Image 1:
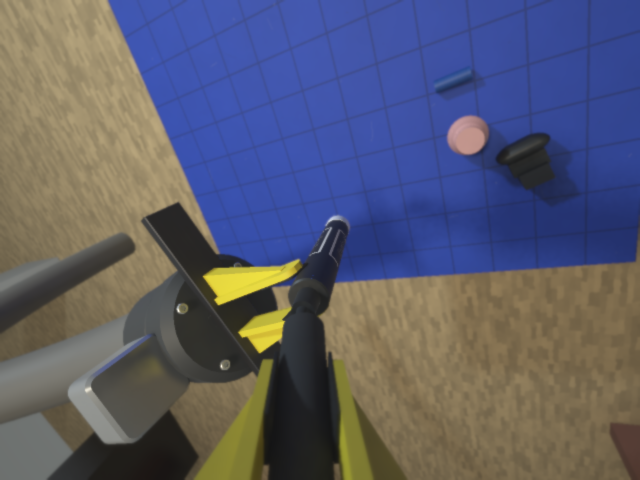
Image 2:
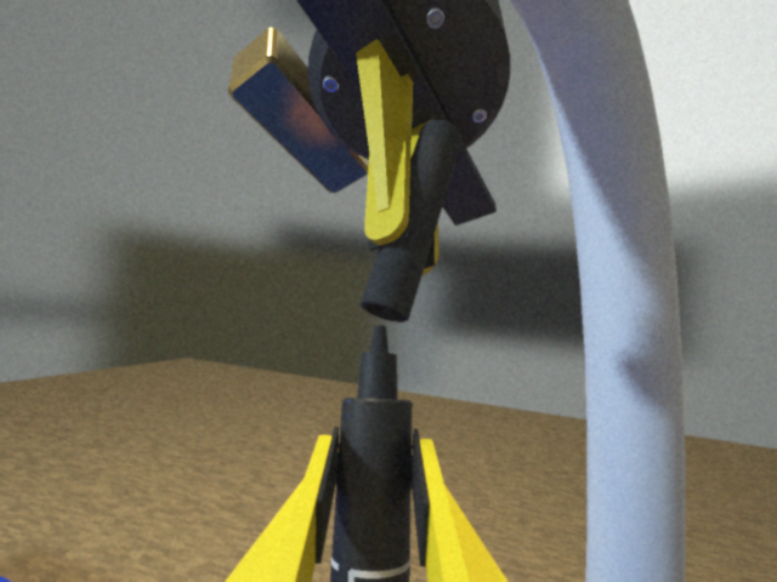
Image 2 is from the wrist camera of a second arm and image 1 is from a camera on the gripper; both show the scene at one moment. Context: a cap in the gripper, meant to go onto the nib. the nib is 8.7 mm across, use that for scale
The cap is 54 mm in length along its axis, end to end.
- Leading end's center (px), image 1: (303, 327)
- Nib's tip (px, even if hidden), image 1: (298, 322)
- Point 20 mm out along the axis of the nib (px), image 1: (280, 366)
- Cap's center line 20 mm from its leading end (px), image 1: (302, 389)
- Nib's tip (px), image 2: (380, 326)
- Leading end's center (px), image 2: (383, 312)
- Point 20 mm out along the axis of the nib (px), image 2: (383, 244)
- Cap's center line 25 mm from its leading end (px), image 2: (413, 223)
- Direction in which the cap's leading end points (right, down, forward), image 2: [-0.29, 0.90, -0.33]
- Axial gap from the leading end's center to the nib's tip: 4 mm
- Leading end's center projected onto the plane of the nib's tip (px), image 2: (383, 328)
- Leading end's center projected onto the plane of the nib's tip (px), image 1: (306, 321)

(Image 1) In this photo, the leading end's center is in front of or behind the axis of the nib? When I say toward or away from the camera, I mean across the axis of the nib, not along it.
In front

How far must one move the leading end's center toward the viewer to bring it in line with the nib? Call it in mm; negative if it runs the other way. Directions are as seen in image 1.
-1

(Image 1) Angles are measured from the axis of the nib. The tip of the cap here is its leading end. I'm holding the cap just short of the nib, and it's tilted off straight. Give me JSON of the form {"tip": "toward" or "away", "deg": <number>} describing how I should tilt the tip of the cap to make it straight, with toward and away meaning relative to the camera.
{"tip": "away", "deg": 7}

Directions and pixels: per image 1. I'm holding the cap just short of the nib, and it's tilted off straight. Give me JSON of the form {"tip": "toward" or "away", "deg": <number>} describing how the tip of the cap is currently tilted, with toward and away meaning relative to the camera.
{"tip": "toward", "deg": 7}
